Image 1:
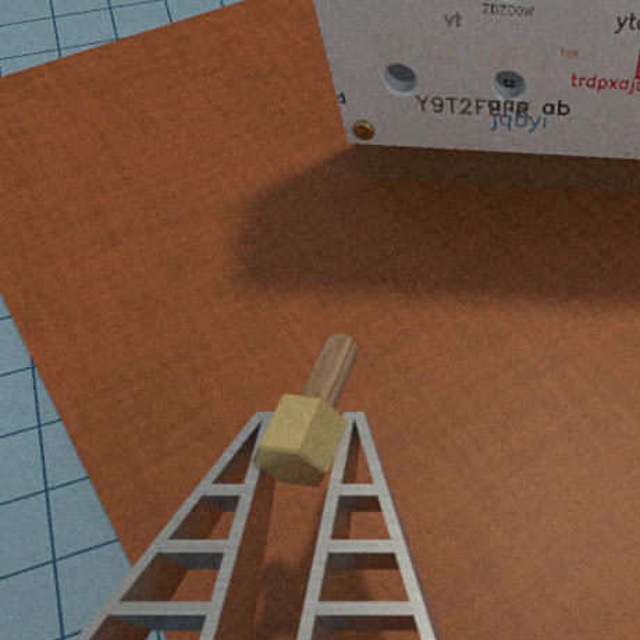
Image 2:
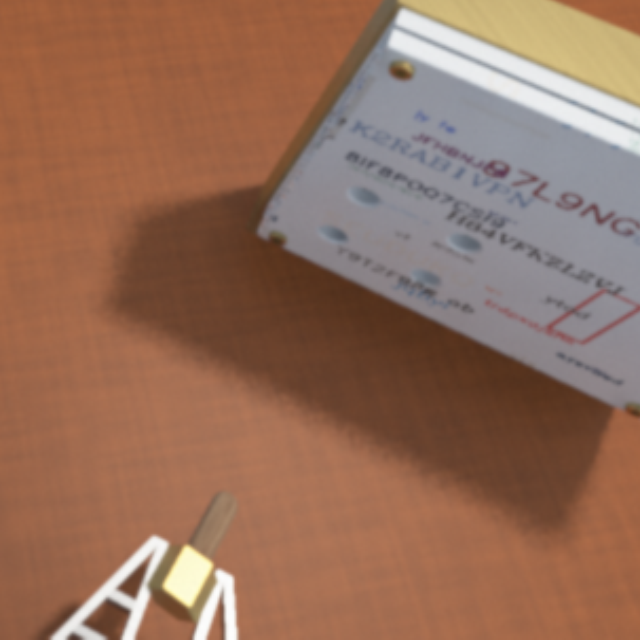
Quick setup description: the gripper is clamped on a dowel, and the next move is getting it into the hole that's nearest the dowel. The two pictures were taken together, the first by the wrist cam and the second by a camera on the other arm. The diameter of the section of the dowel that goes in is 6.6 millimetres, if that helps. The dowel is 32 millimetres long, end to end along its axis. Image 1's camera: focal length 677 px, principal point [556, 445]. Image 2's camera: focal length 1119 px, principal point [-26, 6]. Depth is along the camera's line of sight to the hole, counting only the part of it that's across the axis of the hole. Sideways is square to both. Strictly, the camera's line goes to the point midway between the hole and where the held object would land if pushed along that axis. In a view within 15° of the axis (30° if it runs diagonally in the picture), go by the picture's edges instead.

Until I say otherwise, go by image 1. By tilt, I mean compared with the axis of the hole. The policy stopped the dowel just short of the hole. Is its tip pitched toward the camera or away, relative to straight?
Its tip is pitched away from the camera.
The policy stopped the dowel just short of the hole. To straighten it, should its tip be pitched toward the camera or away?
Its tip should be pitched toward the camera.
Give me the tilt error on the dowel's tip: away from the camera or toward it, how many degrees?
Away from the camera, 4°
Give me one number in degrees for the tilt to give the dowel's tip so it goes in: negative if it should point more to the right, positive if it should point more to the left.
+11°
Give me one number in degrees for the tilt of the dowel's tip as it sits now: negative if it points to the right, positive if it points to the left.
-11°
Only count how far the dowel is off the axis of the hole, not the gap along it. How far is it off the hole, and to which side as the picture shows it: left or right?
2 mm to the left
